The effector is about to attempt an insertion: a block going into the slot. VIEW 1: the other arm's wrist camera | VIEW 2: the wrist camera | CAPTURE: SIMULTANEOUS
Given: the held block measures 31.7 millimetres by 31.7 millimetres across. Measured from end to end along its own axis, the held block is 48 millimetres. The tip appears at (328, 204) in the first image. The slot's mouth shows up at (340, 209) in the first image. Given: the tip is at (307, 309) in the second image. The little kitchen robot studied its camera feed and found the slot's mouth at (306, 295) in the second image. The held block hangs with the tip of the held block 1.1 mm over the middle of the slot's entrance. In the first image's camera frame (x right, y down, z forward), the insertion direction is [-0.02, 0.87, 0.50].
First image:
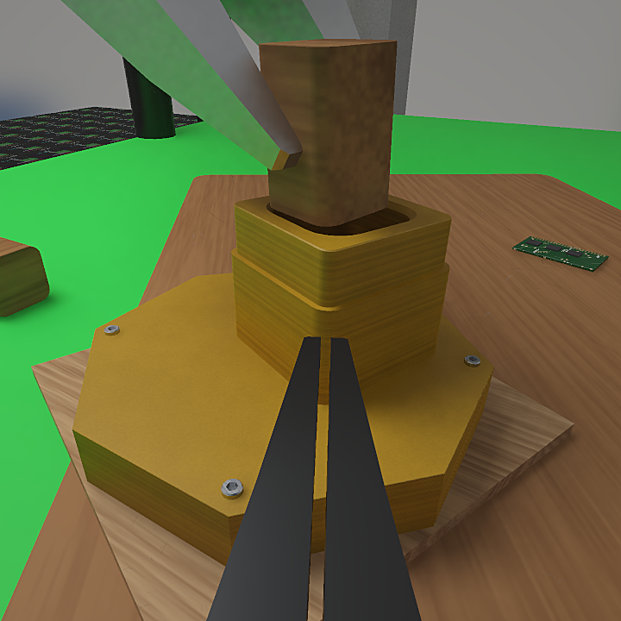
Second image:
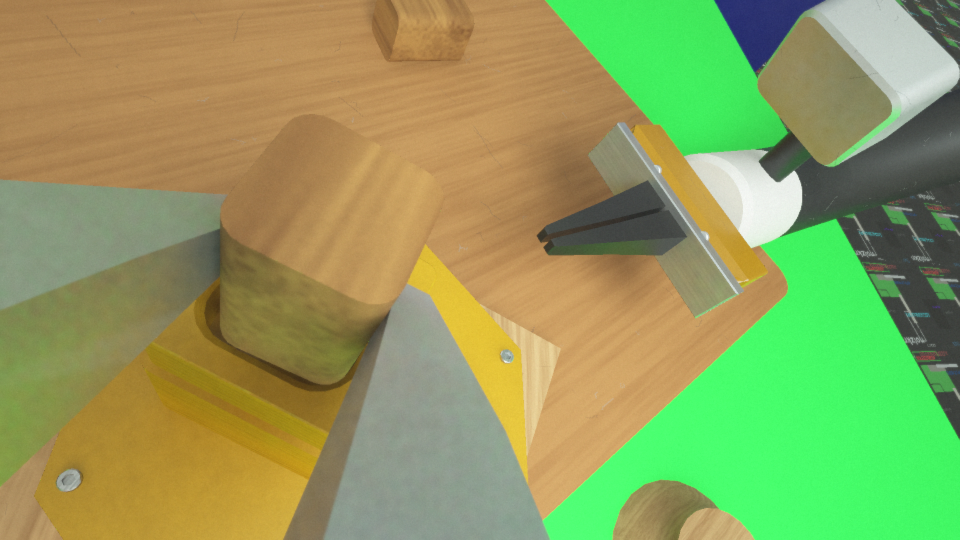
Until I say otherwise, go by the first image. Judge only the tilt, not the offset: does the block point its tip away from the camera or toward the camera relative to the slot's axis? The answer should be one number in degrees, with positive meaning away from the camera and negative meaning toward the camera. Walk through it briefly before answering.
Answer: If it were straight, the block would be seen about 73° from end-on
It's seen about 71° from end-on
Its top leans 73 - 71 = 2° toward the camera, so its tip points away from the camera
Answer: 2
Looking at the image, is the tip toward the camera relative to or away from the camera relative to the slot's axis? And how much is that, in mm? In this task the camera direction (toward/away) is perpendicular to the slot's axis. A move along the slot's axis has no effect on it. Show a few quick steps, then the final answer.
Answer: The first image: tip at (328, 204), slot at (340, 209)
The second image: tip at (307, 309), slot at (306, 295)
Let g be the gap along the axis, d the offset away from the first image's camera, and s the offset to the right in the first image
s ≈ -4.1 mm
In the first image it looks 1.4 mm out along the axis: 0.95 g + 0.3 d = 1.4
In the second image it looks 0.9 mm across the axis (right is positive): -0.89 d - 0.46 s = 0.9
Solving: g = 1.1 mm, d = 1.1 mm
Answer: Away, 1.1 mm
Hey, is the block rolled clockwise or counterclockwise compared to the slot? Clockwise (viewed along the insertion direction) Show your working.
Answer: Across its tip, its midline runs from (292, 216) to (361, 194)
Matched to the slot, that would run from (290, 215) to (363, 195)
So it's rolled about 4° counterclockwise
Answer: Counterclockwise
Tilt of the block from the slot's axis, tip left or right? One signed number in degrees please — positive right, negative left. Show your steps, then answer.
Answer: Tip at (328, 204)
30 mm back along its center line: (327, 109)
If it were straight, that would be at (332, 109)
The difference has a component of 4.2 px left
At about 3.26 px/mm, that's 4.2 / 3.26 = 1.3 mm
Its top leans asin(1.3 / 30) = 2° that way, so its tip points right
Answer: 2
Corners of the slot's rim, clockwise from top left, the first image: (261, 204), (346, 187), (422, 214), (332, 238)
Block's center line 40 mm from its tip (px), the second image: (336, 226)
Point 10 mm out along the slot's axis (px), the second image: (309, 277)
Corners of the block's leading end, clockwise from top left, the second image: (280, 233), (389, 287), (337, 393), (208, 335)
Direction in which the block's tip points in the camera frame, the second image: [-0.40, 0.46, 0.80]
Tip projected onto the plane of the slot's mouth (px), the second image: (307, 310)
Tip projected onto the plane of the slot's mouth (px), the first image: (328, 207)
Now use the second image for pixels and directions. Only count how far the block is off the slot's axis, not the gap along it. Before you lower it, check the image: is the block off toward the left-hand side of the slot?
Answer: No
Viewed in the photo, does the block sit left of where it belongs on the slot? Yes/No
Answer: No
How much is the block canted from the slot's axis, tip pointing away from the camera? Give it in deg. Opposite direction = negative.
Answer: 1
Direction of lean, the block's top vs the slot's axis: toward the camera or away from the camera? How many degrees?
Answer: Toward, 1°
